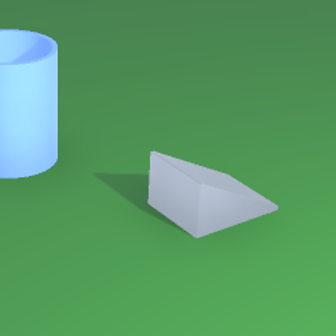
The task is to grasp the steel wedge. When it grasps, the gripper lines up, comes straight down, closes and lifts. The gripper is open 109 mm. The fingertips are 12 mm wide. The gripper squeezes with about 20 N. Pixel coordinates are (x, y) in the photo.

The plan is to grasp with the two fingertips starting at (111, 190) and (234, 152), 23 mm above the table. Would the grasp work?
No.
